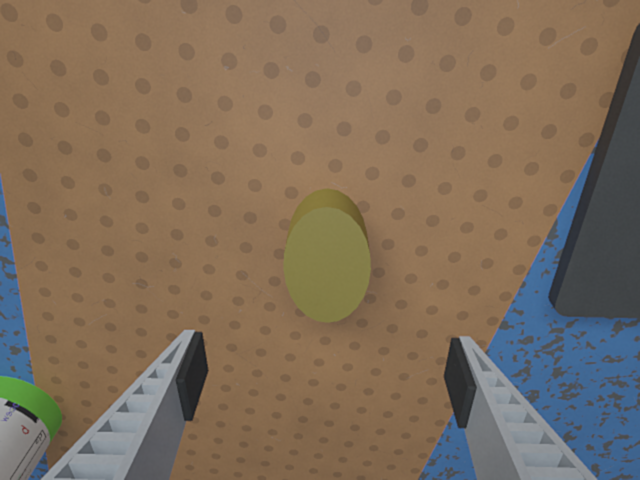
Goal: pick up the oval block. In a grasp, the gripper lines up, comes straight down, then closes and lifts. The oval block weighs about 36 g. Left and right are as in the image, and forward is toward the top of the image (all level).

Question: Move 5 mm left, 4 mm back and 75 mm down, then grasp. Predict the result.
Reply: The fingers miss it, and close on air.
